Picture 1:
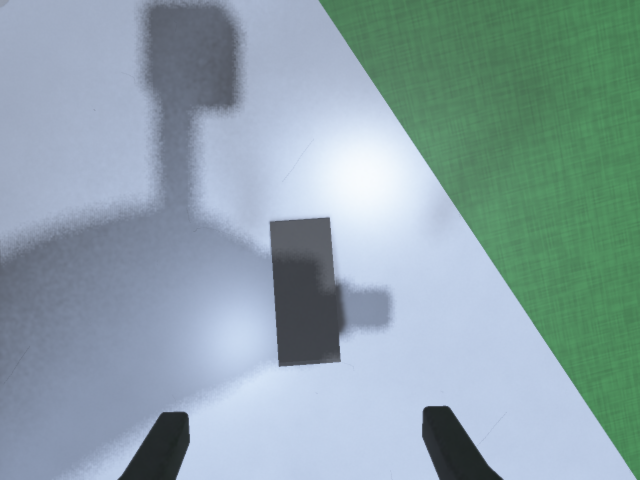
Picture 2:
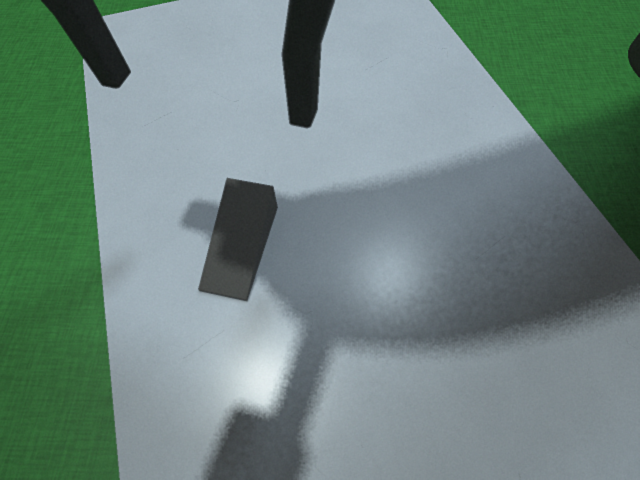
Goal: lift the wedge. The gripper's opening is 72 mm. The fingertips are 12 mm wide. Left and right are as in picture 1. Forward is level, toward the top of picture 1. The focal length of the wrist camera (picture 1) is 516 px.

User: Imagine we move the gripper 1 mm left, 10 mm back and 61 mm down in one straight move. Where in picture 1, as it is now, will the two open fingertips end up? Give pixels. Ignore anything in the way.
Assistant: [218, 371] and [387, 368]

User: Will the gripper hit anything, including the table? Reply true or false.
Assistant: false
